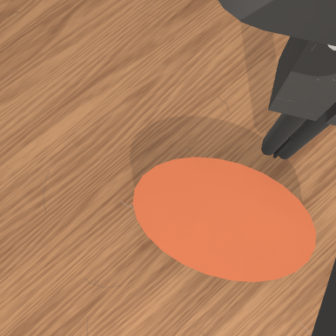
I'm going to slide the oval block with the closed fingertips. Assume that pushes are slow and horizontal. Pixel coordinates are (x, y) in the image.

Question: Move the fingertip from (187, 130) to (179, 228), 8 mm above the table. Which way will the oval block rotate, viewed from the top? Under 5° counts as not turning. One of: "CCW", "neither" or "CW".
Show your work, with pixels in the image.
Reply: In the image, it goes mostly down.
The center of mass is at (222, 218).
The push's line passes left of the center of mass.
Pushing down, left of the center of mass, turns it counterclockwise.
Answer: CCW
